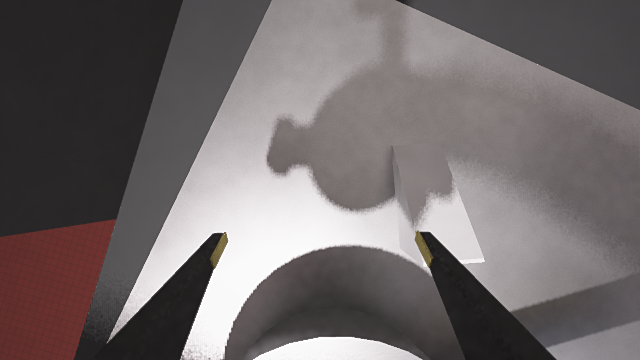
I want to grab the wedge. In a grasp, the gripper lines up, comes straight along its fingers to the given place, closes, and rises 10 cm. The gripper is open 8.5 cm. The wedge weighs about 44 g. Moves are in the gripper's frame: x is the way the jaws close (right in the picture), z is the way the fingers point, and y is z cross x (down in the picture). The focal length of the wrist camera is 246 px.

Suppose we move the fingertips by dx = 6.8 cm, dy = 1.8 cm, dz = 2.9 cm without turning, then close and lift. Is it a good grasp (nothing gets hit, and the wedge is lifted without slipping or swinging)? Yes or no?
Yes

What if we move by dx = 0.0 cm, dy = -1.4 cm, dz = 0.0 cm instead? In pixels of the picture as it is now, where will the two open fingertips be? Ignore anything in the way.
(221, 211) and (421, 209)

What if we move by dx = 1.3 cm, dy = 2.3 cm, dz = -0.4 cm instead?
(261, 277) and (437, 276)
